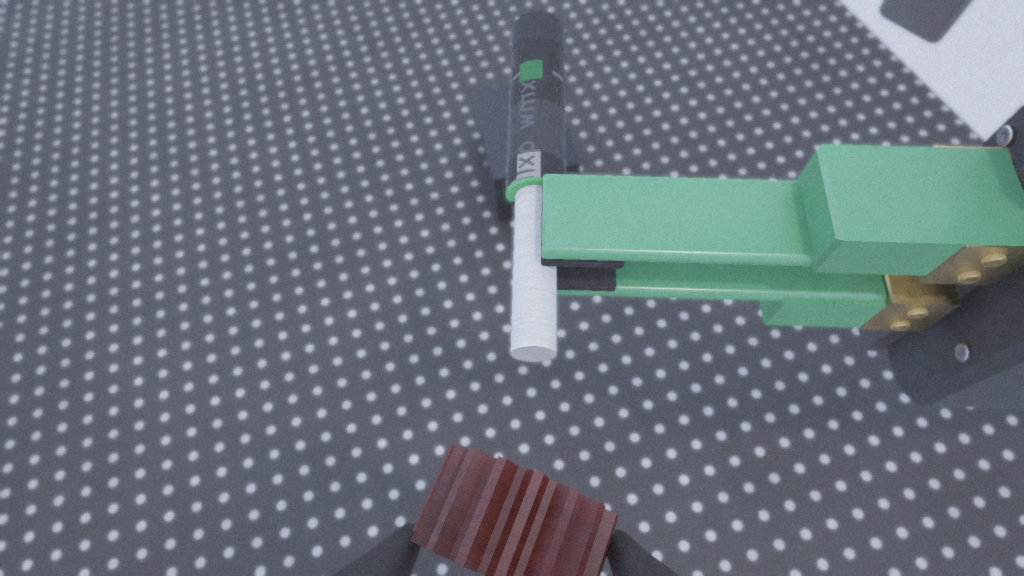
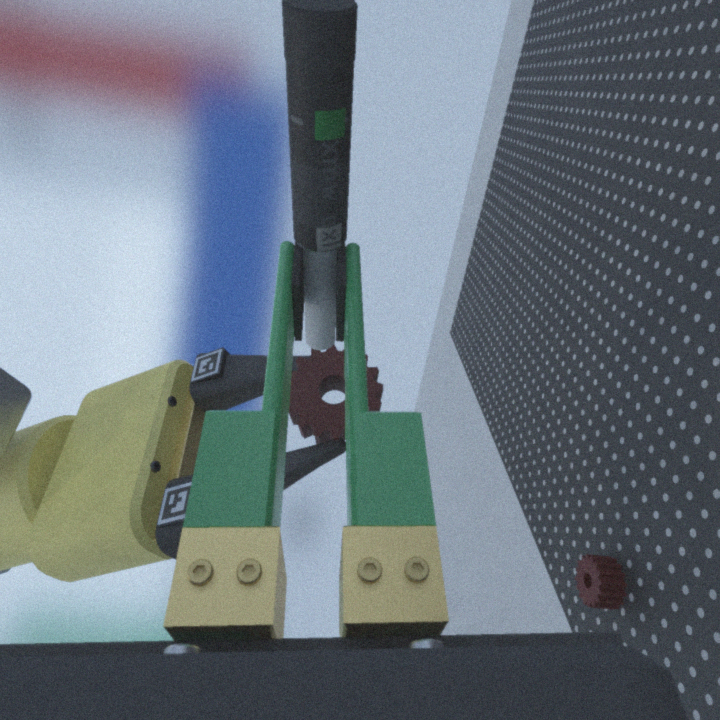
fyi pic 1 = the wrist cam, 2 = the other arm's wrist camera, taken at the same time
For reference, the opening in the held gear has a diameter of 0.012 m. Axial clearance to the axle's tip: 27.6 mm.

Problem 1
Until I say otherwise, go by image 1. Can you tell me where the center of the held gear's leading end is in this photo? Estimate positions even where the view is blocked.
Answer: [532, 482]
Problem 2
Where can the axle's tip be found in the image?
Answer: [533, 354]
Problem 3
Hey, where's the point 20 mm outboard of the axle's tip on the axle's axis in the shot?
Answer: [532, 442]
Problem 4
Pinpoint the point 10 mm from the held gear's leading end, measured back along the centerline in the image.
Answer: [514, 528]
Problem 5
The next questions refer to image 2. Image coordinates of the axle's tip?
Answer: [320, 339]
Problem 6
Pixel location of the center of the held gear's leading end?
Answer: [333, 389]
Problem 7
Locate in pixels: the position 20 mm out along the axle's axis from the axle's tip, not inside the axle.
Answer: [320, 375]
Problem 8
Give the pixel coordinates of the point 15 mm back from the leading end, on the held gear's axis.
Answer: [334, 400]
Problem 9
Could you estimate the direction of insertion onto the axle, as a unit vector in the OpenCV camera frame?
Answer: [0.05, -0.67, -0.74]
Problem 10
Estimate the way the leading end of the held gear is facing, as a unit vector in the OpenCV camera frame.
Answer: [0.03, -0.36, -0.93]
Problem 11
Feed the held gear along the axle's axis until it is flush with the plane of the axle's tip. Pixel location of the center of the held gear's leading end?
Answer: [335, 340]
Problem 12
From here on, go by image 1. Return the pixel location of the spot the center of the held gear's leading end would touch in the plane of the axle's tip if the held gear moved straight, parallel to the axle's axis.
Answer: [534, 361]
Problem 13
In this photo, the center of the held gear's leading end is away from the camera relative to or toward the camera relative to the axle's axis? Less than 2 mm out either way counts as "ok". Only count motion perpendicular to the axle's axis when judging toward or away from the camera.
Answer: Away
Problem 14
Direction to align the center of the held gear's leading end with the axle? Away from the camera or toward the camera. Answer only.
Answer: Toward
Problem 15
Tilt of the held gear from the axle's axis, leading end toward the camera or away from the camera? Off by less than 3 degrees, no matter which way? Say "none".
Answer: none
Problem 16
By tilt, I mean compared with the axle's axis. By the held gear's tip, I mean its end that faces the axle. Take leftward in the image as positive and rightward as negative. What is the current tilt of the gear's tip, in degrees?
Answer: -21°
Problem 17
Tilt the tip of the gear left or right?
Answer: Left
